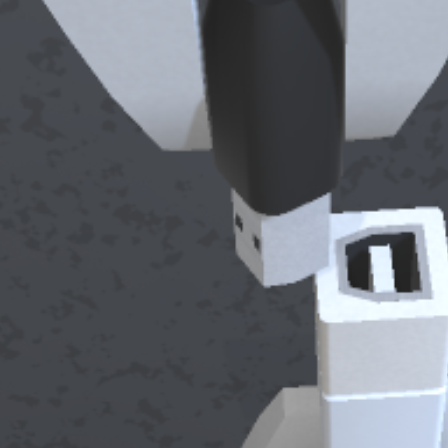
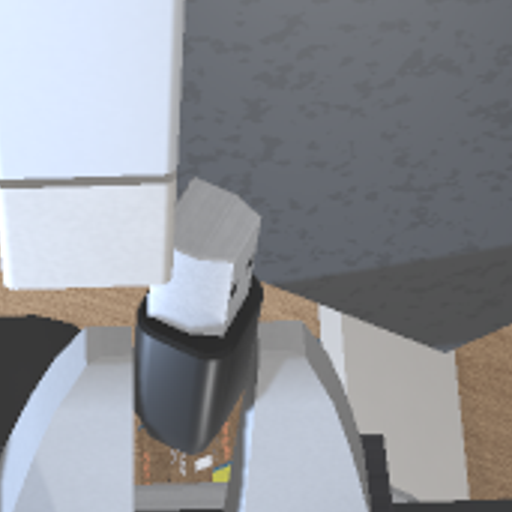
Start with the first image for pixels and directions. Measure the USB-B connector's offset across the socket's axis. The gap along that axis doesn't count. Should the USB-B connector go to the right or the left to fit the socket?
It should go to the right.
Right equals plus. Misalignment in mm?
-11 mm
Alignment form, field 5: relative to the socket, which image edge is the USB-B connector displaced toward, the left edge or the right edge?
Left edge
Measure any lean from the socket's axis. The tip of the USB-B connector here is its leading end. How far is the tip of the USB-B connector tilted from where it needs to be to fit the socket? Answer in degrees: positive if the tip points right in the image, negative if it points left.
-1.6°
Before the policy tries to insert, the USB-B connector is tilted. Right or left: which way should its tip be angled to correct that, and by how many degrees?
Right, 1.6 degrees
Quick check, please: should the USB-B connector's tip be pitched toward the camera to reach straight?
No
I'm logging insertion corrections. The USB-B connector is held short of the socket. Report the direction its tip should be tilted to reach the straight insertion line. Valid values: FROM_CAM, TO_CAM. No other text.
FROM_CAM
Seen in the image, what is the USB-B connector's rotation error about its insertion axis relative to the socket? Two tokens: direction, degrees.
anticlockwise 29.4
